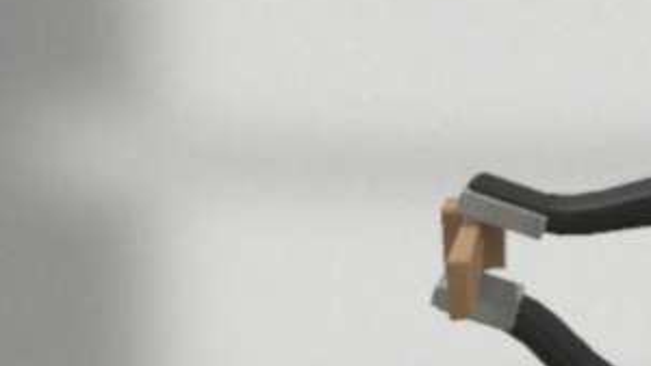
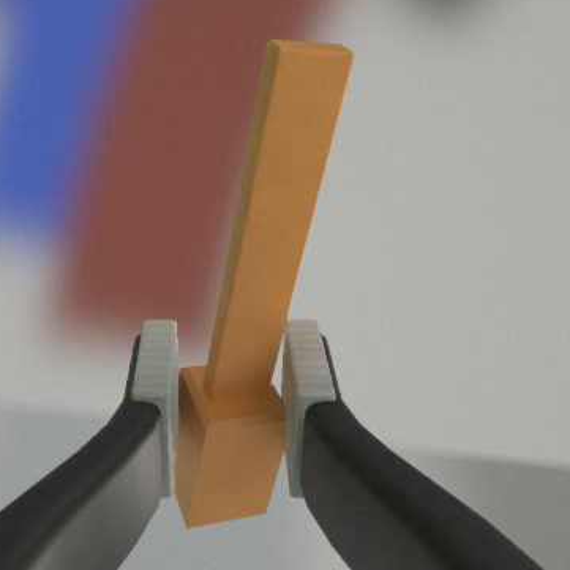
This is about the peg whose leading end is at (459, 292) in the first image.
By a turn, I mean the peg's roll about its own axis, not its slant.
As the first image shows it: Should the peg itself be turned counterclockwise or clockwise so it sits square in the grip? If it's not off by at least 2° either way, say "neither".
clockwise

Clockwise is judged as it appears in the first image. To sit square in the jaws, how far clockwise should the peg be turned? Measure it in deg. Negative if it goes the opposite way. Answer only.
19

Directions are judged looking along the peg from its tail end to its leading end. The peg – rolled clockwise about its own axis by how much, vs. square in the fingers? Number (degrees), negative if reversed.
19

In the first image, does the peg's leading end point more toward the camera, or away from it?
toward
